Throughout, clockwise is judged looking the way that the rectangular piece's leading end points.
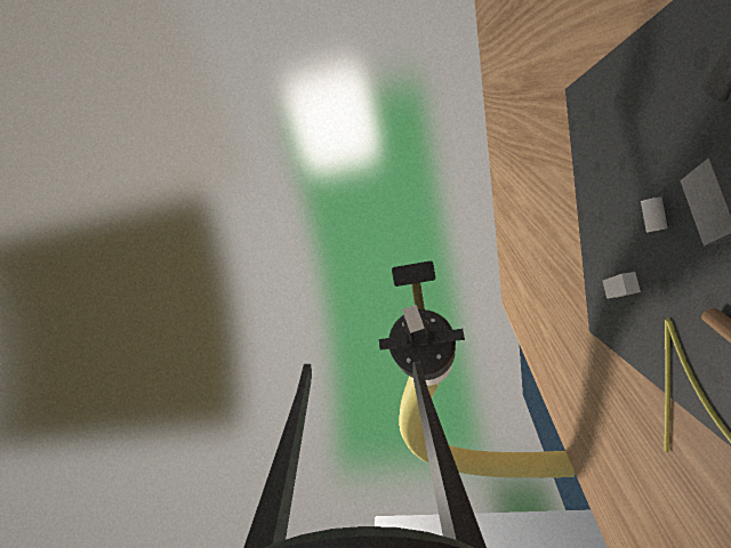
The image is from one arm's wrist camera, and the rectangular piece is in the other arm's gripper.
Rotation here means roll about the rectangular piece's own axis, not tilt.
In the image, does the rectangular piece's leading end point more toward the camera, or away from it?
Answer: toward

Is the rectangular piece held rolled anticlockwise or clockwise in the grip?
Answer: clockwise
